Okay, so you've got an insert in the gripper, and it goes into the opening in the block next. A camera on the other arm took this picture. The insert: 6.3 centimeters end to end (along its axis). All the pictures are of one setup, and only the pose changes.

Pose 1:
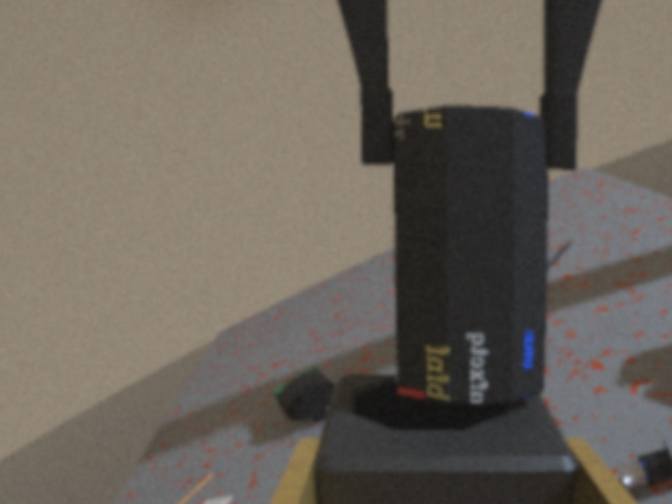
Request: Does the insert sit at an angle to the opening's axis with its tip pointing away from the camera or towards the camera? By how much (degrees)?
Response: 7° towards

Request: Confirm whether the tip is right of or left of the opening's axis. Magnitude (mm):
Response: 9.7 mm right

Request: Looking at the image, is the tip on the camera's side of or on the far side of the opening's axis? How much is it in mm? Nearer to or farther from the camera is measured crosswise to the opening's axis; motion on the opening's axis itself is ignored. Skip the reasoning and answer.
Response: 3.2 mm to the far side
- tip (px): [468, 388]

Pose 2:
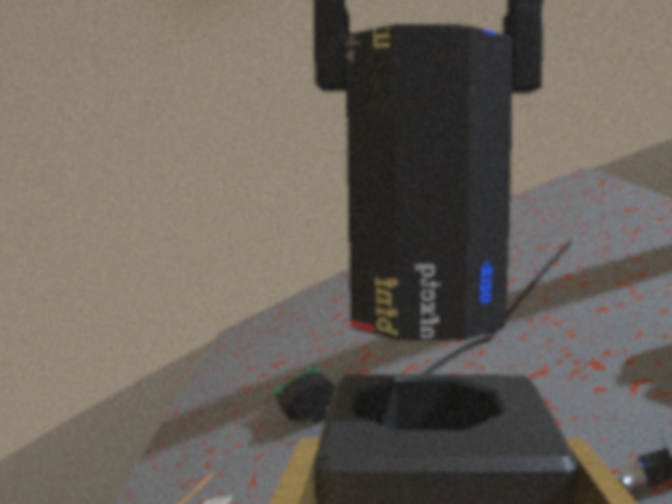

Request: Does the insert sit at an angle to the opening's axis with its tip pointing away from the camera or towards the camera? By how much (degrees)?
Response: 0°

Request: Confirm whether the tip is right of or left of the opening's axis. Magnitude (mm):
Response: 0.0 mm

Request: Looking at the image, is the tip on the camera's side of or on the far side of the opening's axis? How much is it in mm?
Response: 0.0 mm
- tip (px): [427, 322]

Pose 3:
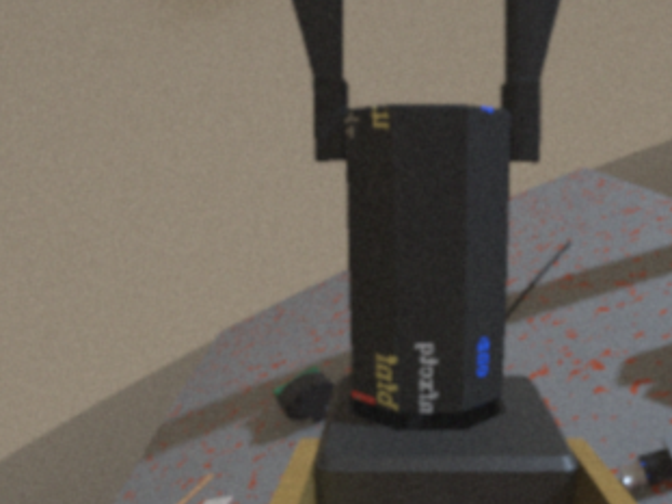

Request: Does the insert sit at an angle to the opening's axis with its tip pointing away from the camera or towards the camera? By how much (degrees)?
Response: 0°

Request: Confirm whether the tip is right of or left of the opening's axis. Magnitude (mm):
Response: 0.0 mm

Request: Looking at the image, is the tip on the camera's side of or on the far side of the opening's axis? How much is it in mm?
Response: 0.0 mm
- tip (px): [426, 389]

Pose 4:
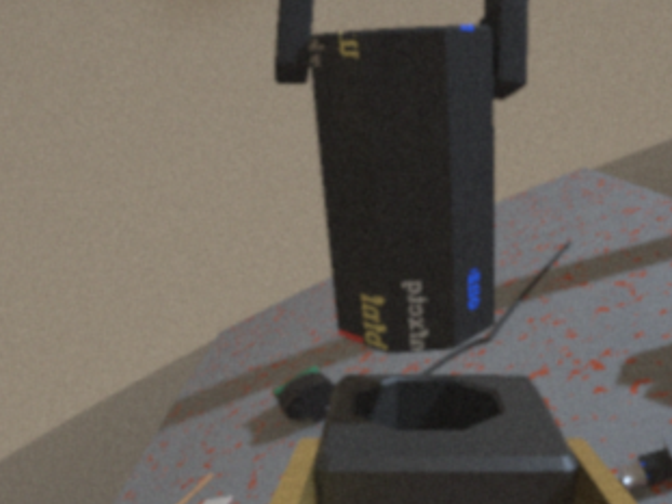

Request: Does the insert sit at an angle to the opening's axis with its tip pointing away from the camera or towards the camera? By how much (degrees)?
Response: 11° away

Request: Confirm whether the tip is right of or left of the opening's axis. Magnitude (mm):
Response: 2.8 mm left

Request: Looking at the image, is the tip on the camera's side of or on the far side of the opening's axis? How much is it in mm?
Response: 1.2 mm to the camera's side
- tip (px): [414, 319]

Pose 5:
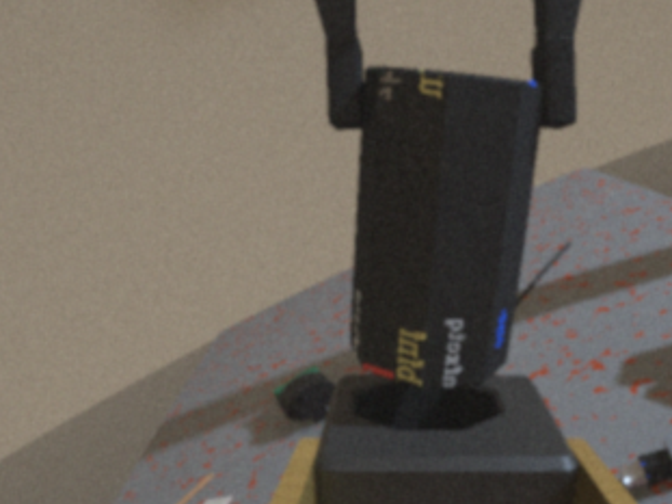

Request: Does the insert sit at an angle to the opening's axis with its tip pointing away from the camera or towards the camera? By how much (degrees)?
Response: 8° away

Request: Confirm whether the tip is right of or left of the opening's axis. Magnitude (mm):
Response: 0.2 mm right

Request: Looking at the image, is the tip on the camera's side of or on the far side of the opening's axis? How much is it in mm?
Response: 0.1 mm to the far side
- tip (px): [427, 355]

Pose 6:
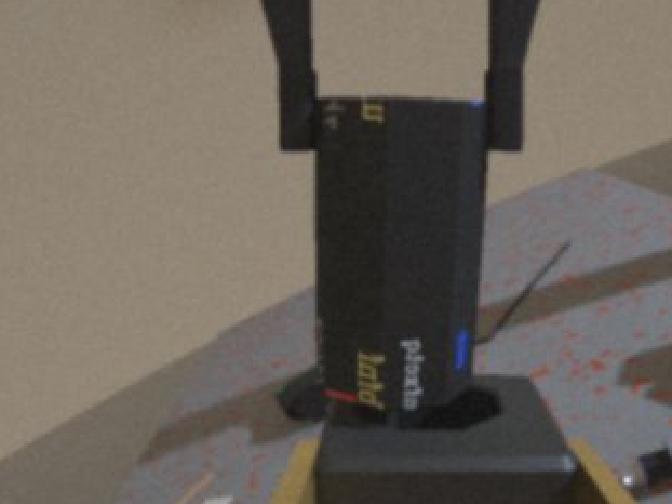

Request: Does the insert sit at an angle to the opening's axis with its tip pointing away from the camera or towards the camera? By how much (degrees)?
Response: 4° away

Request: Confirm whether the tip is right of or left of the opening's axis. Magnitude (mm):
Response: 7.7 mm left

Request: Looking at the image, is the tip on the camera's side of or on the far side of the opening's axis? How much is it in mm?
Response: 0.4 mm to the camera's side
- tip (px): [393, 380]
